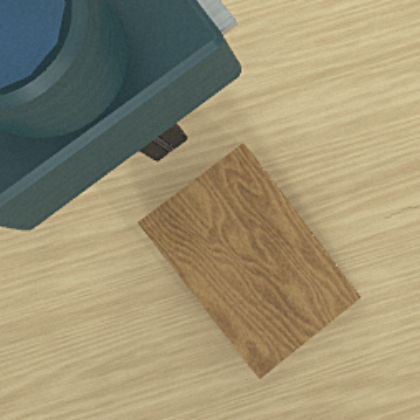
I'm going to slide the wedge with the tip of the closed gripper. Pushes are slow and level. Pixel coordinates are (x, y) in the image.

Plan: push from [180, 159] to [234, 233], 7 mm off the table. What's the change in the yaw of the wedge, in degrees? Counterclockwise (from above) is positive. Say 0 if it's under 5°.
0
